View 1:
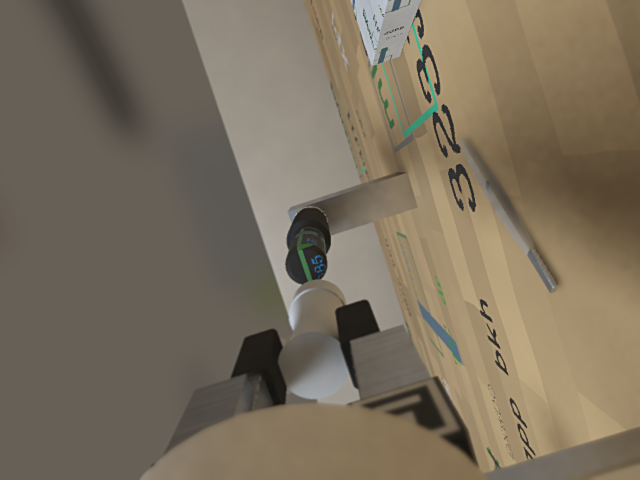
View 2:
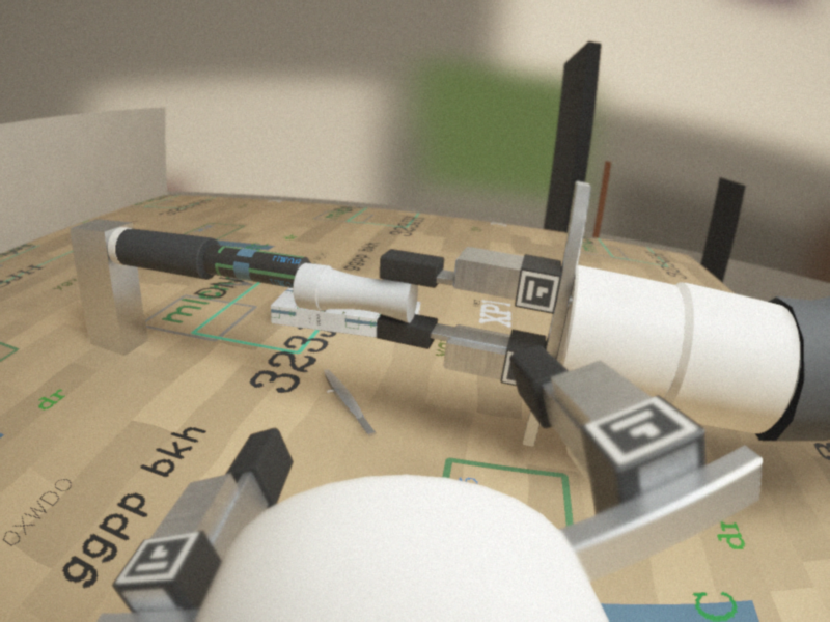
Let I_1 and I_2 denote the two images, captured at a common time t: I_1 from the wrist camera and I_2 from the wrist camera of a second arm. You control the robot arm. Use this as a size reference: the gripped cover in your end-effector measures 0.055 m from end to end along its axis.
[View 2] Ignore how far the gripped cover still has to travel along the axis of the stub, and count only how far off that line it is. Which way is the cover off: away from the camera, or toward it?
toward
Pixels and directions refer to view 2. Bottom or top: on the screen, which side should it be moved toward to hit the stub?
top
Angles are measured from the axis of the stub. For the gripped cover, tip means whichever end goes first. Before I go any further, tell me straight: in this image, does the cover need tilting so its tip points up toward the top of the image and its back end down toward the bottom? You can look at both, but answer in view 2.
Yes
